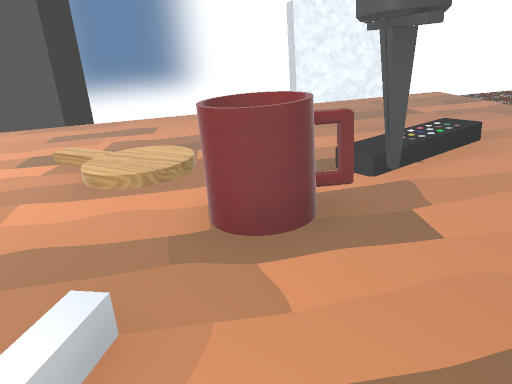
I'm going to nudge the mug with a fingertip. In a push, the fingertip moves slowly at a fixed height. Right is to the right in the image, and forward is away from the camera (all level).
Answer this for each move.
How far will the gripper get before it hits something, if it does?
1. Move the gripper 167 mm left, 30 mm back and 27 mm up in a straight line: About 27 mm
